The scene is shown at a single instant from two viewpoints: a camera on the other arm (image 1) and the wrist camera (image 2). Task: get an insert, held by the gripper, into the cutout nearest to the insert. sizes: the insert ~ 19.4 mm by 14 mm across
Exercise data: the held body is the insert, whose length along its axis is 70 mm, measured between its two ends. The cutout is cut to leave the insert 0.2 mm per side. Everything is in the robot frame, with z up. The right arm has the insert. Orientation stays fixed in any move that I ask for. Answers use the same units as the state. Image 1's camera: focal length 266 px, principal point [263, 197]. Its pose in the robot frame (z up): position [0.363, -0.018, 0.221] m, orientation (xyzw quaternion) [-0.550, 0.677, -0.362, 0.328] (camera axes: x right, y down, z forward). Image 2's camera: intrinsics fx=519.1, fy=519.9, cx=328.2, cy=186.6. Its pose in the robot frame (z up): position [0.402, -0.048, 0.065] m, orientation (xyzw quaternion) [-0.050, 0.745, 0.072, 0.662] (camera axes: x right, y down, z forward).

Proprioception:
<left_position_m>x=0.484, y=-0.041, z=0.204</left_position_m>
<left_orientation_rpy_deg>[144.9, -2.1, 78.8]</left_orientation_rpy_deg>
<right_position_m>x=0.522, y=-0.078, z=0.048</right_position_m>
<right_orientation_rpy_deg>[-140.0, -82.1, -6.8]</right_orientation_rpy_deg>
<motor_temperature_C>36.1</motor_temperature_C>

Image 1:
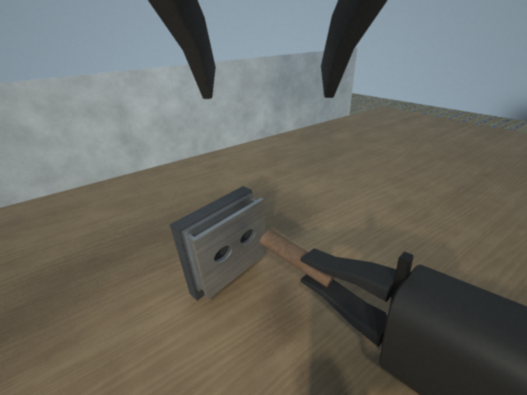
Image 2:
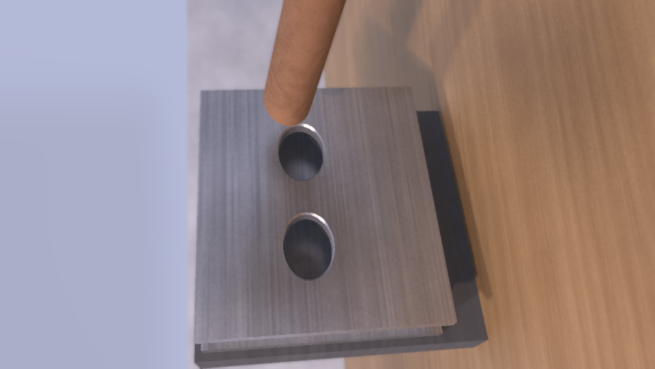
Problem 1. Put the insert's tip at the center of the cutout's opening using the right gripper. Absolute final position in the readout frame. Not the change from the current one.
x=0.531, y=-0.062, z=0.044
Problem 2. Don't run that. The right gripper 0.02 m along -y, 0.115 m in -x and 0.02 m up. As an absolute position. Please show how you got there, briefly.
Now at x=0.522, y=-0.078, z=0.048
Move by x=-0.115, y=-0.020, z=0.020
x: 0.522 - 0.115 = 0.407
y: -0.078 - 0.020 = -0.098
z: 0.048 + 0.020 = 0.068
Final answer: x=0.407, y=-0.098, z=0.068
